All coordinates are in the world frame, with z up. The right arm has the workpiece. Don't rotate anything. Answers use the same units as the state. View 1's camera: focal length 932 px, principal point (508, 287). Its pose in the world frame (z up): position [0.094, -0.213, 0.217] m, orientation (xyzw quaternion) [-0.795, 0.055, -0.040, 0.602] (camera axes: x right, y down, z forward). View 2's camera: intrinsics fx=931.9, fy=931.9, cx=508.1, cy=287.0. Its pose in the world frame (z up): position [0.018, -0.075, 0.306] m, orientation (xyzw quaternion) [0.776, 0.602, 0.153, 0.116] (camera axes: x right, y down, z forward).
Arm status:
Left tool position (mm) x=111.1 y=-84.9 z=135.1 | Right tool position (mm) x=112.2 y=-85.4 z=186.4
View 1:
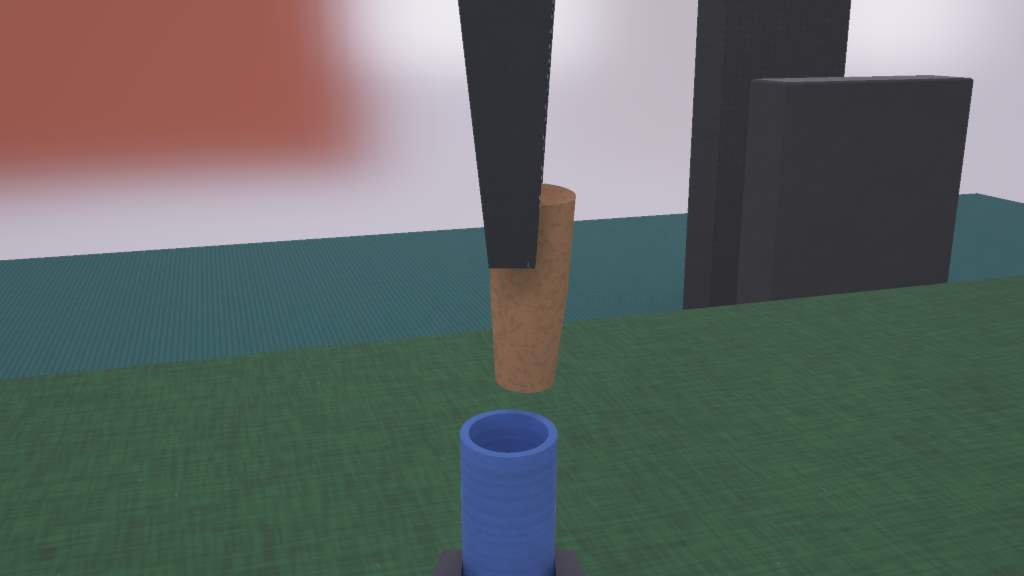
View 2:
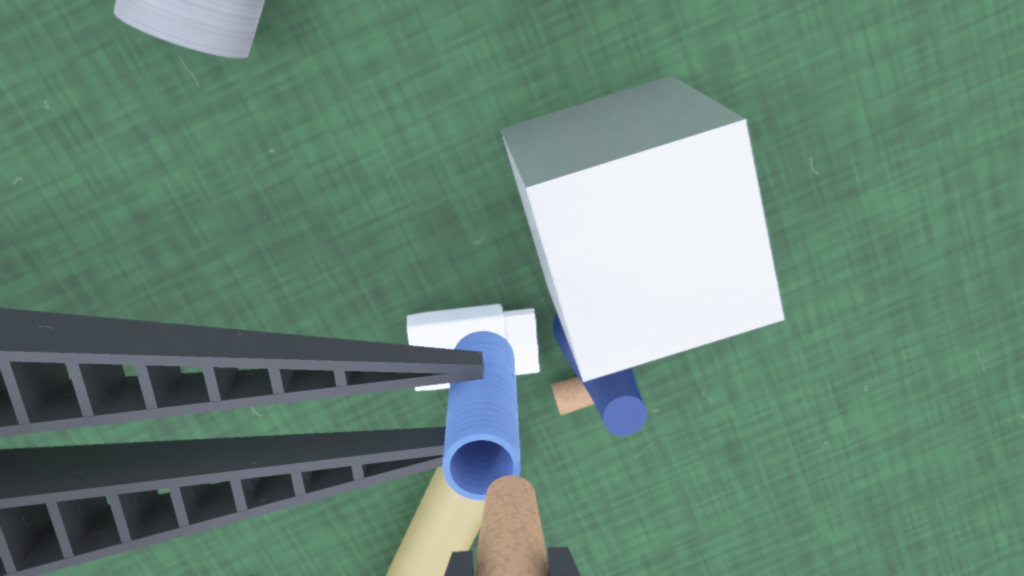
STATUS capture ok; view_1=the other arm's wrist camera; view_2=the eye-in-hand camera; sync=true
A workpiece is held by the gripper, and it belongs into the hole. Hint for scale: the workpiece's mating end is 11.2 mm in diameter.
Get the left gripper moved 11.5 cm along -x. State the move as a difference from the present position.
x=-115.0 y=0.0 z=0.0
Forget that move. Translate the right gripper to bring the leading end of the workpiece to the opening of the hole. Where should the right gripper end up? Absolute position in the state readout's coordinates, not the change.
x=109.2 y=-89.5 z=179.8
